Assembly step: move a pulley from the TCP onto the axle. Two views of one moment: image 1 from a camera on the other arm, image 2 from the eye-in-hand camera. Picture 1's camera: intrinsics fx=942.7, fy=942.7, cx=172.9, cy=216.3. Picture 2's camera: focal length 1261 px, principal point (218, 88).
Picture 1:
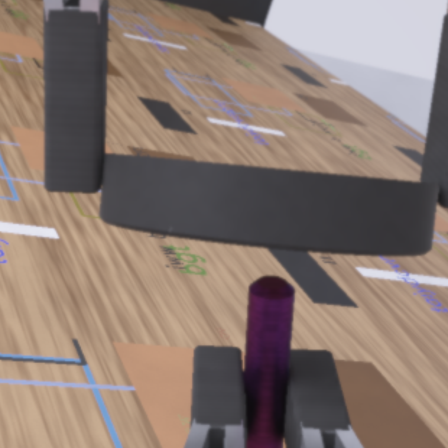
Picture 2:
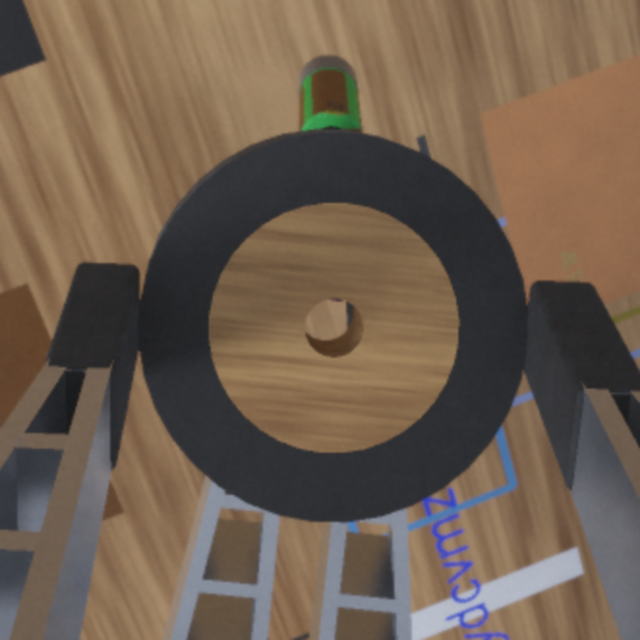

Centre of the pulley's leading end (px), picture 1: (262, 235)
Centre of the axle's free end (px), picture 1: (272, 281)
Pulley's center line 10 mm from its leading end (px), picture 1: (268, 176)
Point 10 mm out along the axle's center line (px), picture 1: (275, 228)
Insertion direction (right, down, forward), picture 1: [-0.02, 0.93, 0.37]
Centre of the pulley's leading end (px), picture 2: (325, 312)
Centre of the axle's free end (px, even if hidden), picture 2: (339, 282)
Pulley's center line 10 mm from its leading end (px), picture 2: (333, 326)
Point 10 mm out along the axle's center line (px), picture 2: (341, 314)
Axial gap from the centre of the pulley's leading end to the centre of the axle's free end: 8.9 mm
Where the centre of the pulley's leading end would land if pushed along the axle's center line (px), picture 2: (324, 284)
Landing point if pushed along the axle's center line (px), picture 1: (259, 282)

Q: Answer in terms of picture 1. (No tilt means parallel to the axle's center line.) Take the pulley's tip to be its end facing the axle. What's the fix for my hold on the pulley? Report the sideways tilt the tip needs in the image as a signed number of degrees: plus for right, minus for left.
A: 2°

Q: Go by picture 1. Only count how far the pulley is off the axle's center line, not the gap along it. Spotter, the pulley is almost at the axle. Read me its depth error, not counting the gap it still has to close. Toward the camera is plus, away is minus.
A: +0.7 mm

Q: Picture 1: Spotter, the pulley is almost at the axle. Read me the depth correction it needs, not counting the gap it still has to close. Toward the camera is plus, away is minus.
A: -0.7 mm

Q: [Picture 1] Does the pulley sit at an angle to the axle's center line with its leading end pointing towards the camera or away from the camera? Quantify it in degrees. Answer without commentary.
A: 19 degrees towards

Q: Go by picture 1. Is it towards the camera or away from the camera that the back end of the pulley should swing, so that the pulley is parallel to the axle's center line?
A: Towards

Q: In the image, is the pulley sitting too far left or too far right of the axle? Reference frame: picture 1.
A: Left

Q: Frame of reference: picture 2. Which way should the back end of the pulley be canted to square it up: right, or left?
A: It should be canted left.

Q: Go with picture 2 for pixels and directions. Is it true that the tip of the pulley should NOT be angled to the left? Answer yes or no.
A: yes

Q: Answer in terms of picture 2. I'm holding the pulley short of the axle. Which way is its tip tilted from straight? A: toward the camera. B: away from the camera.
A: B

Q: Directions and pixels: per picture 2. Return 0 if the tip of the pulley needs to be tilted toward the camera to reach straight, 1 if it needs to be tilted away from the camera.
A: 0
